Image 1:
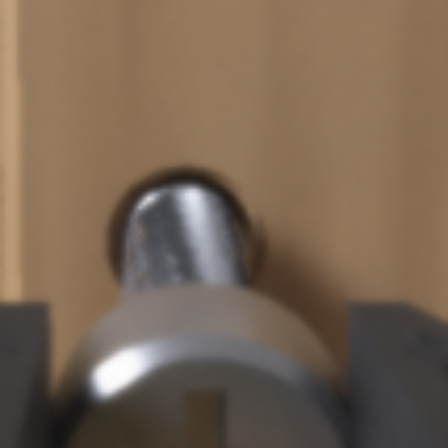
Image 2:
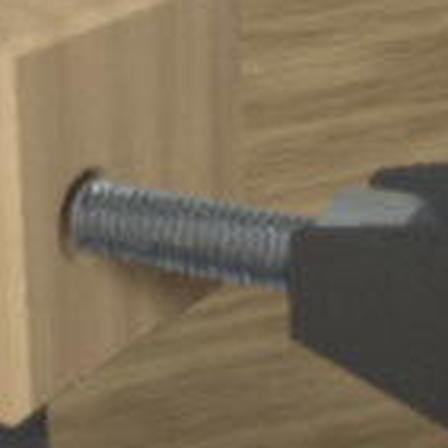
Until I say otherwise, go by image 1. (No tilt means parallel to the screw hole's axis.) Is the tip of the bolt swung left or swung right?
It's swung left.
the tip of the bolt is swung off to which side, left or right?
left
